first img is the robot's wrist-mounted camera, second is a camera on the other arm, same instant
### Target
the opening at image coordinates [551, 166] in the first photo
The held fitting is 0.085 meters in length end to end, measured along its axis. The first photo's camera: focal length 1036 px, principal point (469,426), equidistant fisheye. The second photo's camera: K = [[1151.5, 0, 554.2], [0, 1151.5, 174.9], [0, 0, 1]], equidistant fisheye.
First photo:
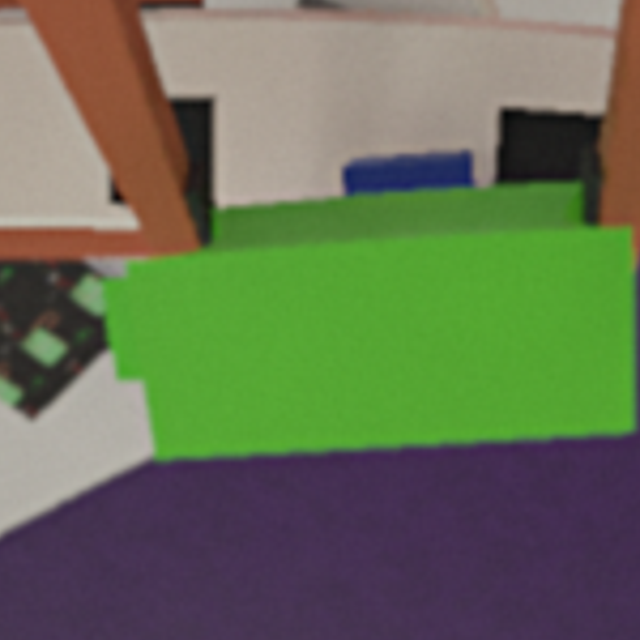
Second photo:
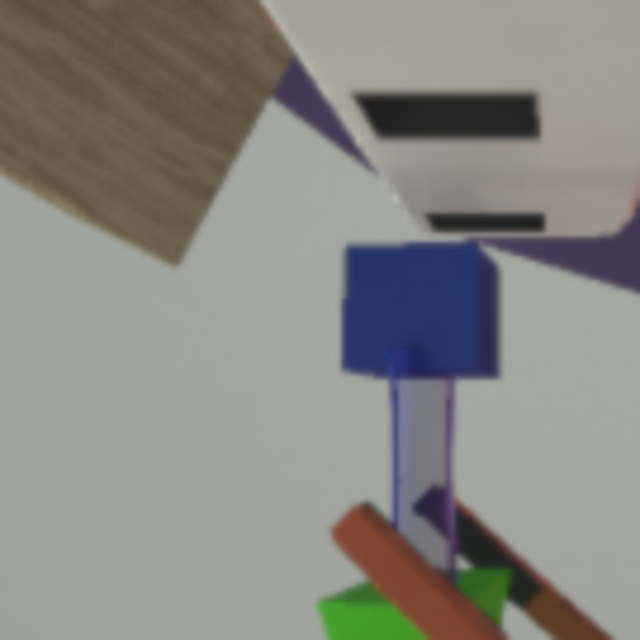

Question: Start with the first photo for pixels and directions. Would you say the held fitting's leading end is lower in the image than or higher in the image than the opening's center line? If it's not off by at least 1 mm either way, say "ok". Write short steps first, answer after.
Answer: Leading end at (416,211), opening at (551,166)
Gap along the axis ≈ 8.8 mm
Pushed straight in, it lands at (417,203)
Its miss has a component of 37.2 px toward the bottom of the picture
Scale that way ≈ 5.53 px/mm
Offset = 37.2 / 5.53 = 6.7 mm
So: lower
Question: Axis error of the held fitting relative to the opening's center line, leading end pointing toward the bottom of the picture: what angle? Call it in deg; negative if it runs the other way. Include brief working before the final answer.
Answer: Leading end at (416,211)
50 mm back along its center line: (401,268)
If it were straight, that would be at (406,273)
The difference has a component of 4.9 px toward the top of the picture
At about 7.9 px/mm, that's 4.9 / 7.9 = 0.6 mm
Its tail end leans asin(0.6 / 50) = 1° that way, so its leading end points toward the bottom of the picture
So: 1
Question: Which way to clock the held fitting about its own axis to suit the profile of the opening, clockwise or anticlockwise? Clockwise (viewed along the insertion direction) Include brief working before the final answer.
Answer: Across its leading end, its midline runs from (360,214) to (472,207)
Matched to the opening, that would run from (360,208) to (472,214)
So it's rolled about 7° anticlockwise
So: clockwise
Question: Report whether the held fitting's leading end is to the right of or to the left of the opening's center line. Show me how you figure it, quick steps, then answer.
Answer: Leading end at (416,211), opening at (551,166)
Gap along the axis ≈ 8.8 mm
Pushed straight in, it lands at (417,203)
Its miss has a component of 134.4 px to the left
Scale that way ≈ 5.63 px/mm
Offset = 134.4 / 5.63 = 23.9 mm
So: left
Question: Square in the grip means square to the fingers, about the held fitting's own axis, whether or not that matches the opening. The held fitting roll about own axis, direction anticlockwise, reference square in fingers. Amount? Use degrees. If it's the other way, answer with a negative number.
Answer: 2
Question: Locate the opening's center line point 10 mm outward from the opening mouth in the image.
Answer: (557,172)
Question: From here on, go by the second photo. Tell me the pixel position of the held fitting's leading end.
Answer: (424,253)
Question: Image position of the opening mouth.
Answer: (486,223)
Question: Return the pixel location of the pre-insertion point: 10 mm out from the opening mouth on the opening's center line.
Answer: (486,280)
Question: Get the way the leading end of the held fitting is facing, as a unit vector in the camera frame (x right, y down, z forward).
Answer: [-0.01, -0.97, 0.23]
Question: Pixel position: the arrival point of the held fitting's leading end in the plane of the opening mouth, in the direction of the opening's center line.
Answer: (425,197)
